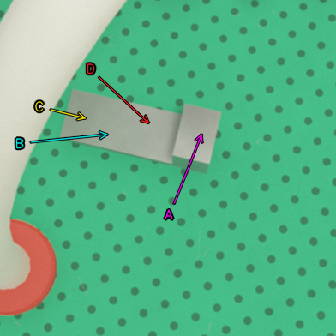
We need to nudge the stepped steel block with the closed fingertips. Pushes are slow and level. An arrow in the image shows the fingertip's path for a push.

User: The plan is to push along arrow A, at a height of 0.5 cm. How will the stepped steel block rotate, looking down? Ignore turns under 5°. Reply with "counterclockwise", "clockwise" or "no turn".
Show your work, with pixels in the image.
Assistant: The push goes from (174, 203) to (201, 134).
In the image, it goes mostly up.
The center of mass is at (165, 134).
The push's line passes right of the center of mass.
Pushing up, right of the center of mass, turns it counterclockwise.
Answer: counterclockwise
